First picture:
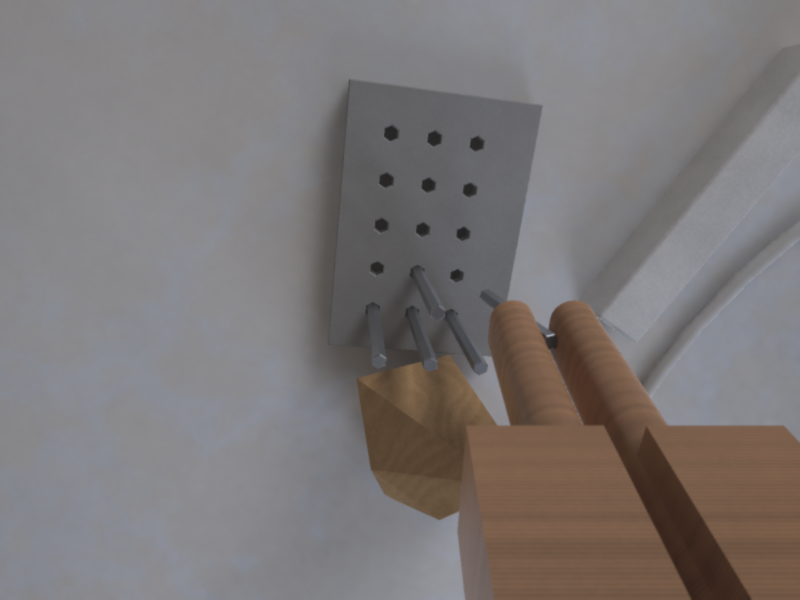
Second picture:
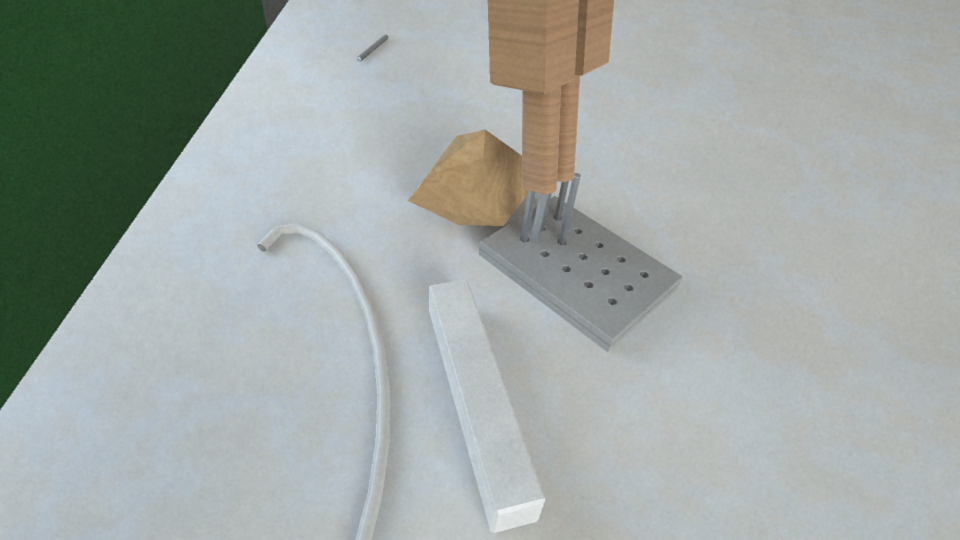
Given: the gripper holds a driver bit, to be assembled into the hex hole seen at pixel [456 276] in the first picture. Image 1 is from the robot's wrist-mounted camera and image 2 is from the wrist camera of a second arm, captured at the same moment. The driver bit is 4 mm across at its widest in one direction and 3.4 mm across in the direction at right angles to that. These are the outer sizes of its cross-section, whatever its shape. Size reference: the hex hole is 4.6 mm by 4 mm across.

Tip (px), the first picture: [485, 295]
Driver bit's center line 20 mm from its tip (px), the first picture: [509, 312]
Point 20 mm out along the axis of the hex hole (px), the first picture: [470, 293]
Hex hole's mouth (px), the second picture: [545, 253]
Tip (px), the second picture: [534, 241]
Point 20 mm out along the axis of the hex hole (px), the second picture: [551, 222]
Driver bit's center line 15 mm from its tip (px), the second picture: [539, 218]
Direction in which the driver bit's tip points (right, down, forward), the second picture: [-0.07, 0.64, 0.77]
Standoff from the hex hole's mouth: 11 mm
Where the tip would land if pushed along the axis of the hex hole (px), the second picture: [531, 257]
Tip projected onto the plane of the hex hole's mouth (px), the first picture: [477, 285]
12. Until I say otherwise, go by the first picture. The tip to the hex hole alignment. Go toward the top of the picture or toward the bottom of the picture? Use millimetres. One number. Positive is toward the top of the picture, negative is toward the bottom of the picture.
+3
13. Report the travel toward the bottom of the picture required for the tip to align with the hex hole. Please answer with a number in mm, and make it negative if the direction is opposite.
-3
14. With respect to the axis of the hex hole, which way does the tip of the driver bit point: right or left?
Left
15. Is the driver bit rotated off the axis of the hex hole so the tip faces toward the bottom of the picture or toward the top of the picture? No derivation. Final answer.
Down
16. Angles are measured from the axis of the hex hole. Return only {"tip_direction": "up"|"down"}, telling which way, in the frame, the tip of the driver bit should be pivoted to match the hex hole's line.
{"tip_direction": "up"}
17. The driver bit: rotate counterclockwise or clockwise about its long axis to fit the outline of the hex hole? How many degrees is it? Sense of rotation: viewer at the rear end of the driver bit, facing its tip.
Counterclockwise, 13°
